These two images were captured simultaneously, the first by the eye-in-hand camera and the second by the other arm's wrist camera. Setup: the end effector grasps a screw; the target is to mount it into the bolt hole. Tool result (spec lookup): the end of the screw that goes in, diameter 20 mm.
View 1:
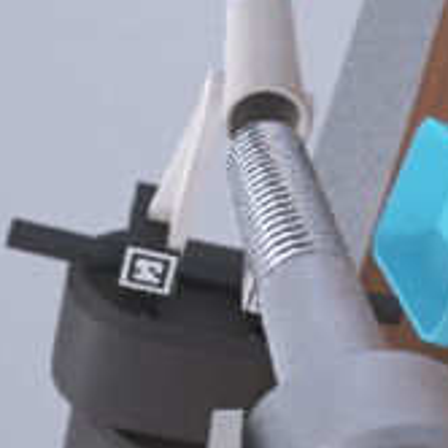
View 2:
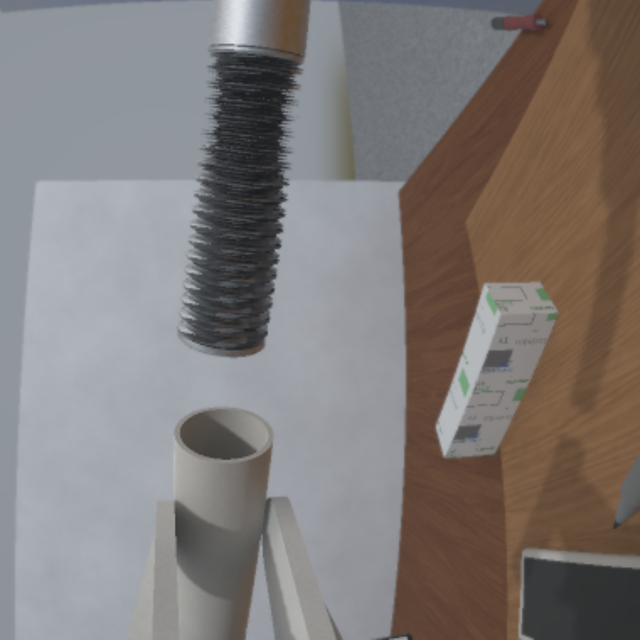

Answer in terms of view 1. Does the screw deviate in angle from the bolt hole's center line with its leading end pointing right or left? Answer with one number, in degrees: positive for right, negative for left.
-7
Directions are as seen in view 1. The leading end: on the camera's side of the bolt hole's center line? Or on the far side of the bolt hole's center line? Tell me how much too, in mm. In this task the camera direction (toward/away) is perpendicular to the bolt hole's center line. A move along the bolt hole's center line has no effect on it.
Camera's side, 3.2 mm
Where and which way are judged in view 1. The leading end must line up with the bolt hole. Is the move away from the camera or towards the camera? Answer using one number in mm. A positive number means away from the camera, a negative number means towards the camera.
3.2
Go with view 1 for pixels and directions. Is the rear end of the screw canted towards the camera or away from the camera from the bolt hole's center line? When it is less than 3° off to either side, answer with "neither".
neither
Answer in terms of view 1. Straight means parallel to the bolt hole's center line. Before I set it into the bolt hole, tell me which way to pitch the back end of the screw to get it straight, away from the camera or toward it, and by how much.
Away from the camera by 2°
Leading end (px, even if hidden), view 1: (265, 155)
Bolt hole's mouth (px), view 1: (265, 125)
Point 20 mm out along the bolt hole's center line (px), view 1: (267, 162)
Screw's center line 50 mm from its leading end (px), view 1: (300, 266)
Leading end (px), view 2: (221, 340)
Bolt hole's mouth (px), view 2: (224, 433)
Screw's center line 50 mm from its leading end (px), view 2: (251, 106)
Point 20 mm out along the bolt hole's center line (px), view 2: (228, 356)
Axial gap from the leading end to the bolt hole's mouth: 22.3 mm
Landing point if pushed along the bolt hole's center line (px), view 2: (216, 425)
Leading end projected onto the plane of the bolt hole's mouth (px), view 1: (263, 114)
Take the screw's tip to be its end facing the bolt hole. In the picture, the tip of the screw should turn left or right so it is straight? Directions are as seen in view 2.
right
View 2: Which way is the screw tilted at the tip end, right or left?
Left
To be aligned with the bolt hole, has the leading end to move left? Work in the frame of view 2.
No
